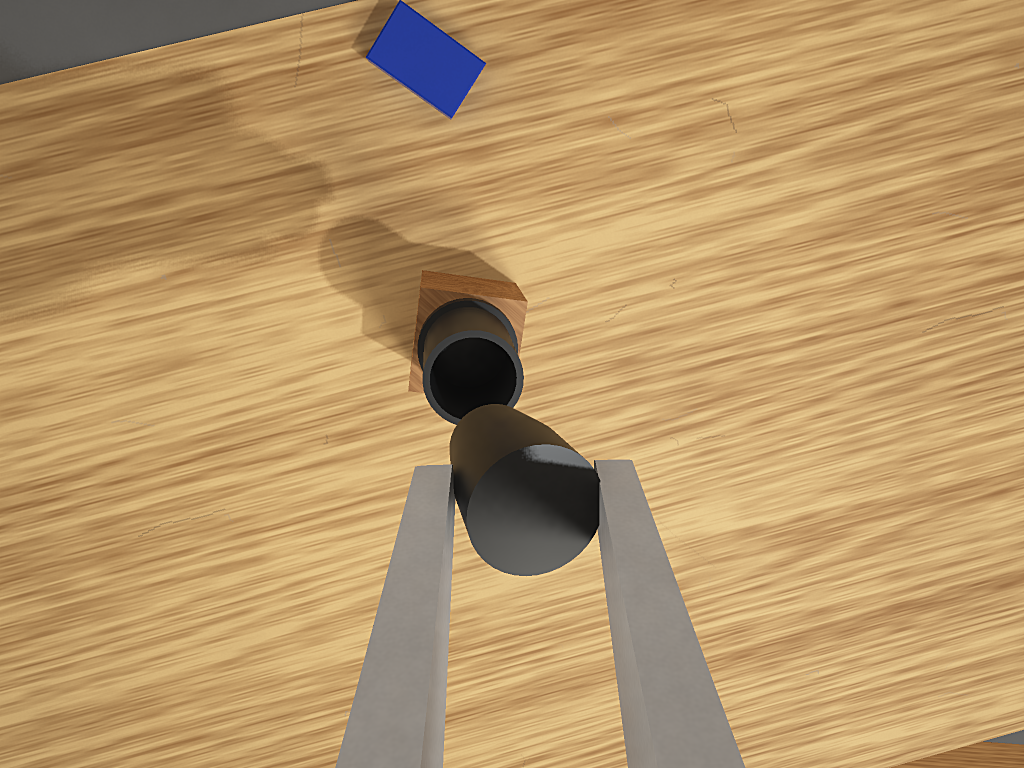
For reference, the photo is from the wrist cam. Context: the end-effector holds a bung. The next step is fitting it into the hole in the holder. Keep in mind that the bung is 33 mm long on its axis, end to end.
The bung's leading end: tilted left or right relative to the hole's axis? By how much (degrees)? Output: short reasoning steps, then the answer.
Leading end at [491, 444]
30 mm back along its center line: [532, 504]
If it were straight, that would be at [504, 505]
The difference has a component of 27.7 px right
At about 5.6 px/mm, that's 27.7 / 5.6 = 4.9 mm
Its tail end leans asin(4.9 / 30) = 9° that way, so its leading end points left
So: 9° left
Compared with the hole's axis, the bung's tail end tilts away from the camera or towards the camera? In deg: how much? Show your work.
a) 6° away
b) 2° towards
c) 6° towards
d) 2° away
Leading end at [491, 444]
30 mm back along its center line: [532, 504]
If it were straight, that would be at [504, 505]
The difference has a component of 5.9 px away from the camera
At about 5.09 px/mm, that's 5.9 / 5.09 = 1.2 mm
Its tail end leans asin(1.2 / 30) = 2° that way, so its leading end points towards the camera
So: d
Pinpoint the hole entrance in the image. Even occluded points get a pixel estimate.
[473, 379]
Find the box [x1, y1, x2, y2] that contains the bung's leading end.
[449, 404, 533, 484]
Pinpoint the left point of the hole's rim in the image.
[430, 388]
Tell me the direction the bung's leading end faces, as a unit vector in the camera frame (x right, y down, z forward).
[-0.28, -0.28, 0.92]
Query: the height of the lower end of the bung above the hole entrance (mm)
50.6
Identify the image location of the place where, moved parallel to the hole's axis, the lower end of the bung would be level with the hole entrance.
[478, 379]
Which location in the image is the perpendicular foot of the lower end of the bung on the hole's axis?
[485, 445]
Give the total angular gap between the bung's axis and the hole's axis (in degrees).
10
